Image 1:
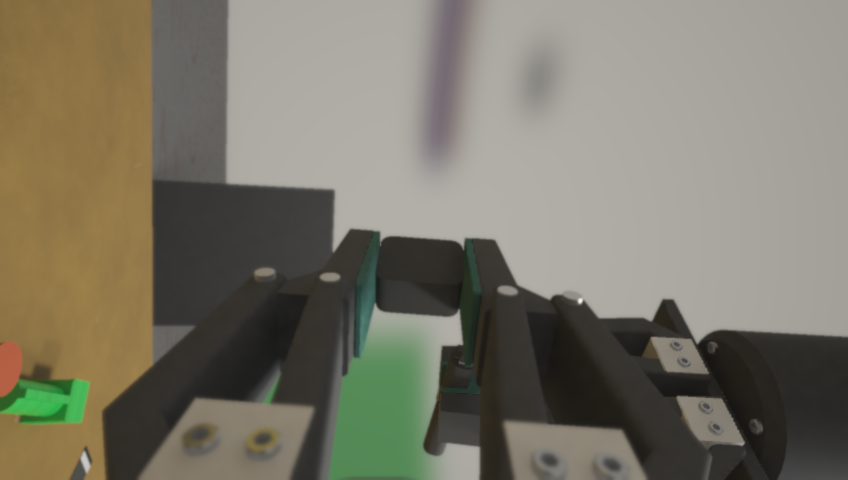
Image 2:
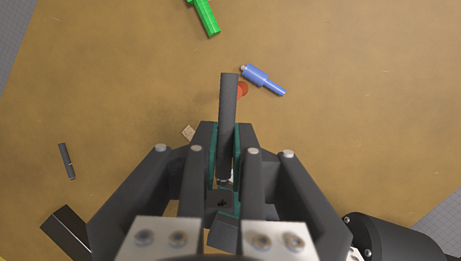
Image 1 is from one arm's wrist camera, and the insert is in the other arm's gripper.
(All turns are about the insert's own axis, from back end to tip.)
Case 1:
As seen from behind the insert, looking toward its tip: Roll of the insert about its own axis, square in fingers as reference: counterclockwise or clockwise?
counterclockwise
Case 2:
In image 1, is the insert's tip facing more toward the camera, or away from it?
toward
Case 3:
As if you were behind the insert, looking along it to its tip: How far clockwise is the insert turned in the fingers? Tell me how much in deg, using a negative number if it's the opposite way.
-10.2
